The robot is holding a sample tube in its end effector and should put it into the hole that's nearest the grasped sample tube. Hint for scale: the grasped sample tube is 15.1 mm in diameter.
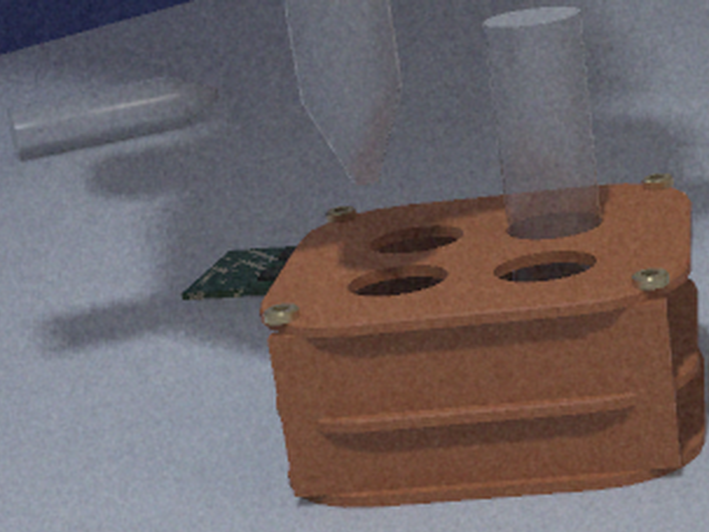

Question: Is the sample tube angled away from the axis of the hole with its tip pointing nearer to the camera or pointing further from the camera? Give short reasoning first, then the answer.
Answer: If it were straight, the sample tube would be seen about 77° from end-on
It's seen about 72° from end-on
Its back end leans 77 - 72 = 5° nearer to the camera, so its tip points further from the camera
Answer: Further

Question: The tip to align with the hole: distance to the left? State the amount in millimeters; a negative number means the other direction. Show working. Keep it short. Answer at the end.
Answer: Tip at (366,180), hole at (397,280)
Gap along the axis ≈ 15.7 mm
Pushed straight in, it lands at (381,281)
Its miss has a component of 16.3 px to the left
Scale that way ≈ 6.53 px/mm
Offset = 16.3 / 6.53 = 2.5 mm
Answer: -2.5
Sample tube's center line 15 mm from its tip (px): (350,83)
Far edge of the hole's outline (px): (395,266)
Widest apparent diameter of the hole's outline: 102 px
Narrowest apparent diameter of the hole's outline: 28 px
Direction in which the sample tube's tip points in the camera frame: [0.15, 0.86, 0.48]
